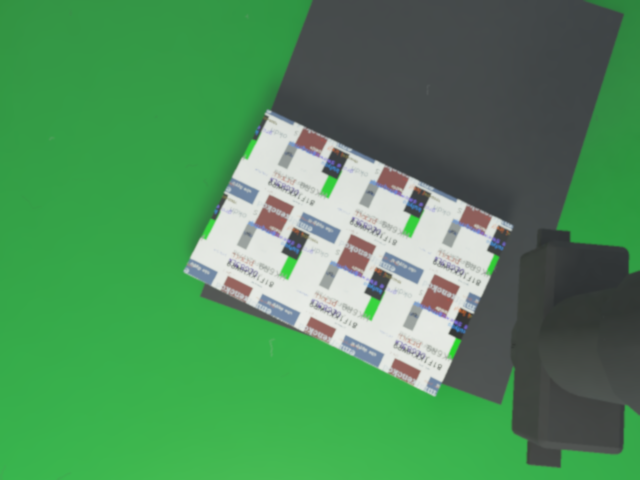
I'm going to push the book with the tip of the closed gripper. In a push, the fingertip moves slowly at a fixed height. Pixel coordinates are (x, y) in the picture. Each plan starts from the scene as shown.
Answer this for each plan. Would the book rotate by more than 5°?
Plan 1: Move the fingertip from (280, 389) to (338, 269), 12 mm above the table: No.
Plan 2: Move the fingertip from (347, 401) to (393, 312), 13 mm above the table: Yes.
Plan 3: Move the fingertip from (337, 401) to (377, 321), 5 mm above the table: Yes.
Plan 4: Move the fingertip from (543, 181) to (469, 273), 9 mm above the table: Yes.
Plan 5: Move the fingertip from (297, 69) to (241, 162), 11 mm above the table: Yes.
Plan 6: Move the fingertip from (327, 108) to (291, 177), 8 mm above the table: Yes.
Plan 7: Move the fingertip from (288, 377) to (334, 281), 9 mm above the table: No.
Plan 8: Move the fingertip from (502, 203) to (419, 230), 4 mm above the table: Yes.
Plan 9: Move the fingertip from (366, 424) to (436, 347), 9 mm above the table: Yes.
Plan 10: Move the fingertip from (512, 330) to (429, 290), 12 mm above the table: No.
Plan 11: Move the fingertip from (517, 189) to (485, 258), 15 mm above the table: Yes.
